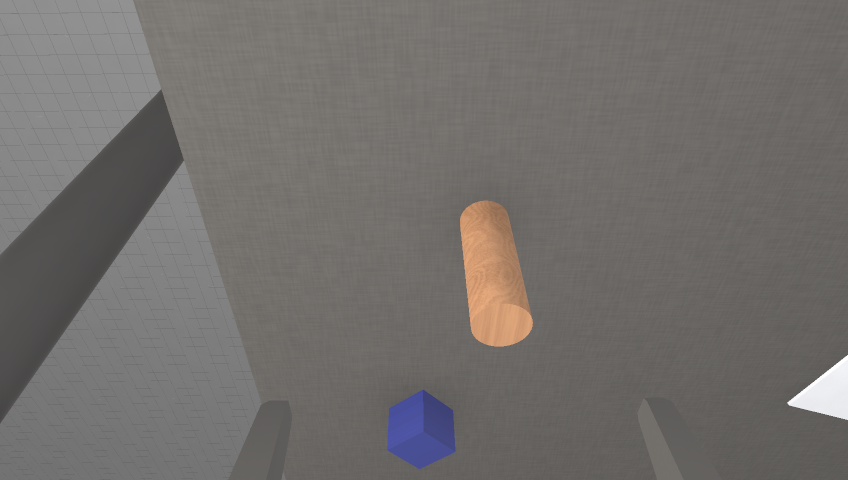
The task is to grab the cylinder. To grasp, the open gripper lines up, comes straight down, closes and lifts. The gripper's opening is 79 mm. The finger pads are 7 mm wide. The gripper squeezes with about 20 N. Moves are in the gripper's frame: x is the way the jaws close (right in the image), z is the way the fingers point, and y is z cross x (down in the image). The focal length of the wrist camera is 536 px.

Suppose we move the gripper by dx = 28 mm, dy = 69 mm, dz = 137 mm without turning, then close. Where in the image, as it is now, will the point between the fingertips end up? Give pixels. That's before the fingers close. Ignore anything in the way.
(496, 255)

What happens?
It's held firmly, and lifts cleanly.
